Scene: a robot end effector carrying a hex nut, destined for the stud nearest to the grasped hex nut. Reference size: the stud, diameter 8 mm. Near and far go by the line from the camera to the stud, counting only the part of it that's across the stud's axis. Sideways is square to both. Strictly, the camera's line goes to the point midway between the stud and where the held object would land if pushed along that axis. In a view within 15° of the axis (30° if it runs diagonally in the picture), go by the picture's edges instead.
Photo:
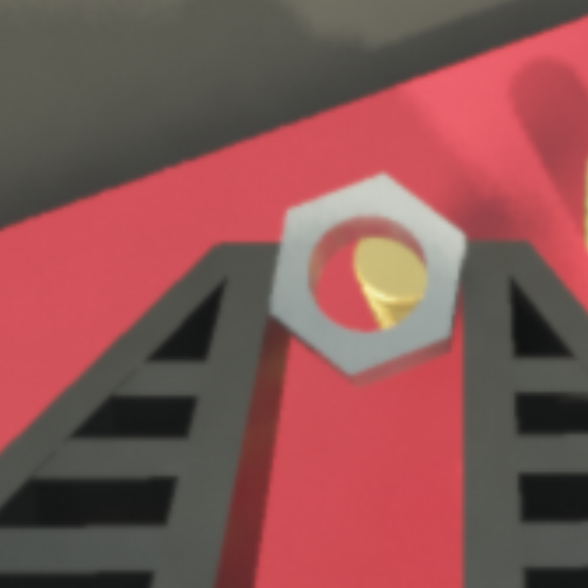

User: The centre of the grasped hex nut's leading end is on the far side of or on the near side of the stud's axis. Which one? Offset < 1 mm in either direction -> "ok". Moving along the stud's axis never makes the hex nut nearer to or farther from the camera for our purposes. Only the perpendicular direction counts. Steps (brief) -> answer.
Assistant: Lower end at [373, 293], stud at [399, 257]
Gap along the axis ≈ 14.5 mm
Pushed straight on, it lands at [392, 337]
Its miss has a component of 71.9 px to the near side
Scale that way ≈ 11.31 px/mm
Offset = 71.9 / 11.31 = 6.4 mm
=> near side
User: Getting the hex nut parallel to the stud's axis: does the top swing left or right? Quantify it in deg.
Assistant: left, 2 degrees
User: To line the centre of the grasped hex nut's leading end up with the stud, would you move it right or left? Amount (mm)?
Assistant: right, 2.9 mm
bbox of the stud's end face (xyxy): [355, 215, 444, 300]
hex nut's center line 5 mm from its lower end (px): [369, 278]
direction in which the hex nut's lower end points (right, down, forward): [-0.01, 0.27, 0.96]
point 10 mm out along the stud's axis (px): [387, 222]
